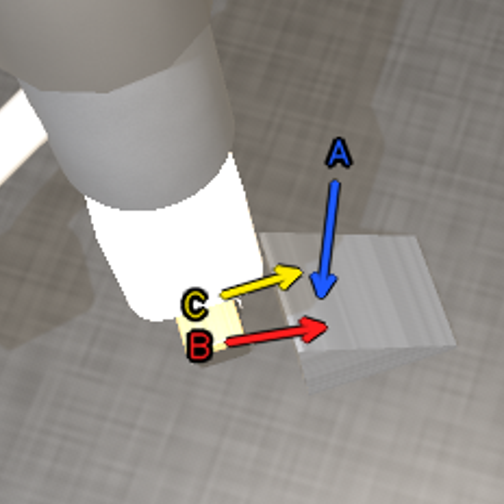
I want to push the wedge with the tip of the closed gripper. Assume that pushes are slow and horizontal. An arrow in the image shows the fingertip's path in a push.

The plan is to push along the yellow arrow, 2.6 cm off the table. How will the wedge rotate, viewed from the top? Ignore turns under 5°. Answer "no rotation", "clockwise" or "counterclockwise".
clockwise

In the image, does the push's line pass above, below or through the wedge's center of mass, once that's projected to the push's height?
Above it

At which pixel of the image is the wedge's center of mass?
(339, 306)

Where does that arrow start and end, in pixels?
From (224, 295) to (297, 272)
